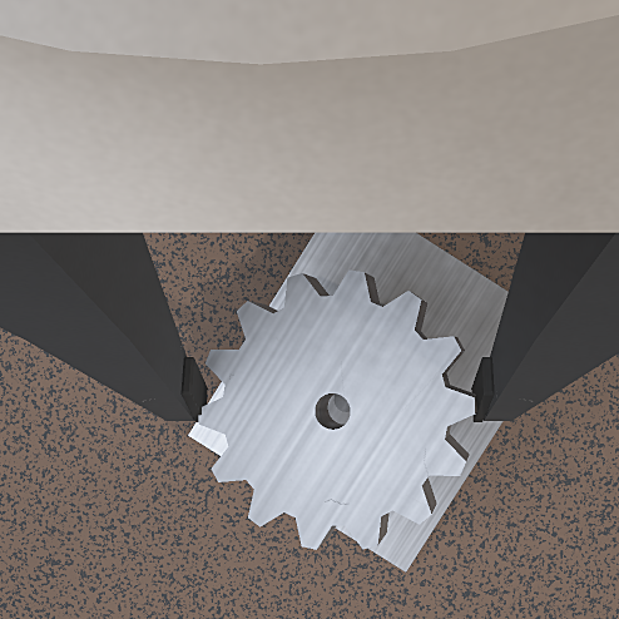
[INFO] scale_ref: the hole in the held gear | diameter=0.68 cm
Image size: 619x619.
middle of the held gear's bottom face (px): [344, 407]
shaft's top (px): [346, 400]
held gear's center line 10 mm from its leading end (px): [334, 410]
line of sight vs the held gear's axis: 12 degrees
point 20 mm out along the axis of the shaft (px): [345, 405]
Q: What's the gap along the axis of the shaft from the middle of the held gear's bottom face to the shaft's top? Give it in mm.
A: Can't tell exactly from nearly end-on: probably 5 to 25 mm. A look from the side would help.
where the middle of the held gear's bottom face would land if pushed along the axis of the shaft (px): [345, 402]
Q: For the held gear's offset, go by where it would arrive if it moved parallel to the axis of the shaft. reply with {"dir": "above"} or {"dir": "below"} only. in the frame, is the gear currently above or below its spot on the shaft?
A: {"dir": "below"}
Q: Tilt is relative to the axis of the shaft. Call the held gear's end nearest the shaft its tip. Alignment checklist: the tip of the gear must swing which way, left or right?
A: left
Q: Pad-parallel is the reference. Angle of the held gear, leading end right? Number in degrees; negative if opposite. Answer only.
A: 10
